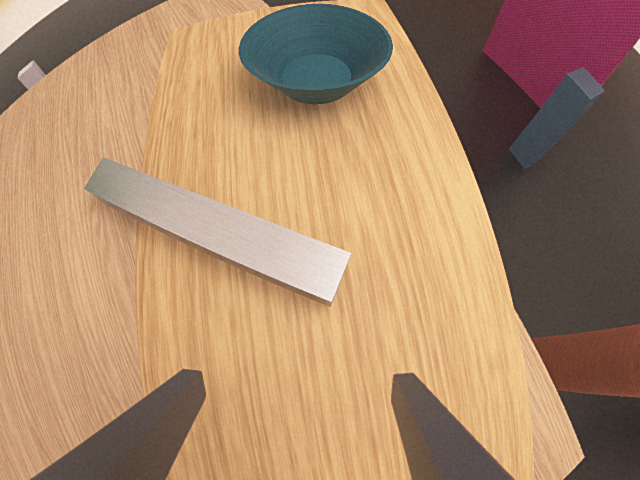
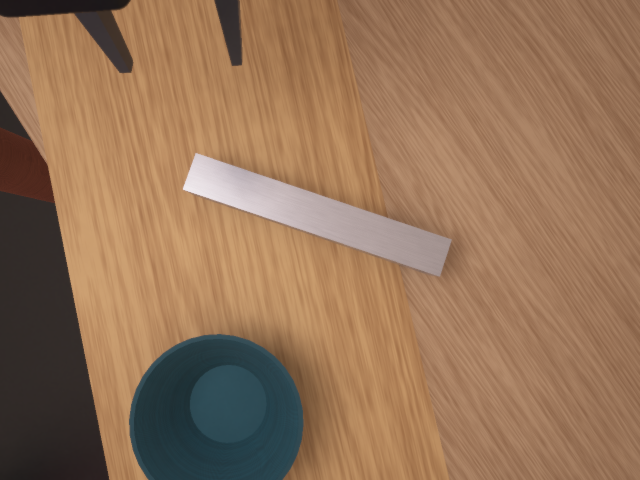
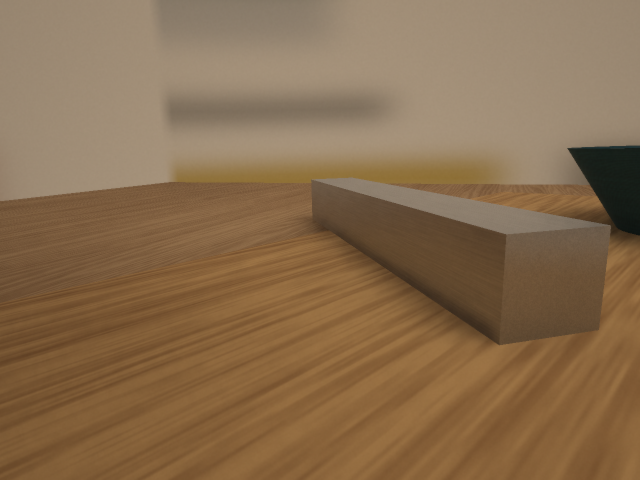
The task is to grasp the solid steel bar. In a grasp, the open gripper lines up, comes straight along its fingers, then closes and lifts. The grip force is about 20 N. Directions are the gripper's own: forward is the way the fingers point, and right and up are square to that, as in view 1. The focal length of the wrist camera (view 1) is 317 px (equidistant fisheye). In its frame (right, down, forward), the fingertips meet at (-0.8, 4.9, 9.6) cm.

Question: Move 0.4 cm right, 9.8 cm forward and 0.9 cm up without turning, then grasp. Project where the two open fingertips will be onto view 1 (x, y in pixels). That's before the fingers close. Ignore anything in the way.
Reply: (263, 286) and (366, 286)

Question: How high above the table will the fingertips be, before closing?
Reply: 1.5 cm

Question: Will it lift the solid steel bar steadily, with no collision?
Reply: No.

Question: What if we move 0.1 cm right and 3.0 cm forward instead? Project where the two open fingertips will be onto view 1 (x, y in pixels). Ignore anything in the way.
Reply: (229, 347) and (380, 348)

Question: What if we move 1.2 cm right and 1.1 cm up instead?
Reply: (234, 357) and (431, 354)

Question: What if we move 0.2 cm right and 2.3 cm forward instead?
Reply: (228, 355) and (386, 356)

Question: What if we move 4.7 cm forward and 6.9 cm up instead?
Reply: (229, 183) and (374, 181)
